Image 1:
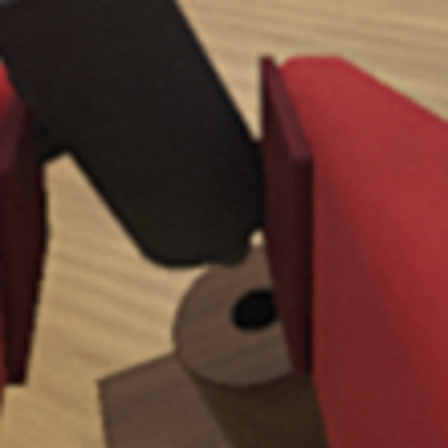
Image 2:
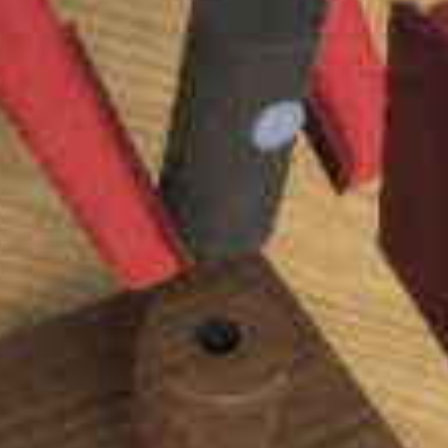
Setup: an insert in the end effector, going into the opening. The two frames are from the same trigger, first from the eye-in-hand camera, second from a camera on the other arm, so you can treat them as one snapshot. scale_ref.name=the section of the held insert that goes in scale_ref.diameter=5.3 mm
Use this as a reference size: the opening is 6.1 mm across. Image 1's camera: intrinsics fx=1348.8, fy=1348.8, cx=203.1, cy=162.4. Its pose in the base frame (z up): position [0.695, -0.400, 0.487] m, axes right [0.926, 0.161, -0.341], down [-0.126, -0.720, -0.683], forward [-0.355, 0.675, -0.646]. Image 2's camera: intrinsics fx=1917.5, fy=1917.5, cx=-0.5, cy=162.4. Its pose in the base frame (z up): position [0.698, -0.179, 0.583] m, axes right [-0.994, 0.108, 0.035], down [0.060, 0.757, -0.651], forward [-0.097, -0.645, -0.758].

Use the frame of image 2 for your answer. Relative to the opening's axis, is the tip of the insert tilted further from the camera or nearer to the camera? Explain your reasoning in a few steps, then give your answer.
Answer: Tip at (205, 256)
30 mm back along its center line: (244, 75)
If it were straight, that would be at (237, 90)
The difference has a component of 16.1 px further from the camera
At about 6.5 px/mm, that's 16.1 / 6.5 = 2.5 mm
Its upper end leans asin(2.5 / 30) = 5° that way, so its tip points nearer to the camera
So: nearer

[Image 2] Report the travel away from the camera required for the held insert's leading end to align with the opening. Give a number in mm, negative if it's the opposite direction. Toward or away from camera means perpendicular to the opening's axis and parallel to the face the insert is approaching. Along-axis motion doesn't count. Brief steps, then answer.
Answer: Image 2: tip at (205, 256), opening at (216, 336)
Image 1: tip at (234, 253), opening at (257, 309)
Let g be the gap along the axis, d the offset away from image 2's camera, and s the offset to the right in image 2
s ≈ -3.3 mm
In image 2 it looks 9.3 mm out along the axis: 0.59 g + 0.8 d + 0.01 s = 9.3
In image 1 it looks 5.7 mm out along the axis: 0.68 g - 0.49 d + 0.54 s = 5.7
Solving: g = 12.7 mm, d = 2.3 mm
So: -2.3

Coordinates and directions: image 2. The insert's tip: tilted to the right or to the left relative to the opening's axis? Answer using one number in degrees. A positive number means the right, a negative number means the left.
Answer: -1
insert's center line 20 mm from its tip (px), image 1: (146, 117)
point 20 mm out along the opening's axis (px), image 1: (190, 178)
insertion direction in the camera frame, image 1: [0.34, 0.68, 0.65]
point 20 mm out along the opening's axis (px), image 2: (237, 238)
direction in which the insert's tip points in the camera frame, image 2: [-0.07, 0.71, 0.70]
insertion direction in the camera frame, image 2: [-0.03, 0.65, 0.76]
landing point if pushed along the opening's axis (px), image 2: (194, 316)
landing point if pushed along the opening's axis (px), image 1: (275, 332)

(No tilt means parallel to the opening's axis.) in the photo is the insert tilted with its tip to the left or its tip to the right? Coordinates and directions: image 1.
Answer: right

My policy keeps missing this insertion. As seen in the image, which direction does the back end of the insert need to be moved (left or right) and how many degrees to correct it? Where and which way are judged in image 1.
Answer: Right, 4 degrees

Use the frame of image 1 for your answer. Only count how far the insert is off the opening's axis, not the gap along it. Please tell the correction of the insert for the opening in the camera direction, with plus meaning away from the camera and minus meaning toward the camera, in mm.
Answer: +4.0 mm
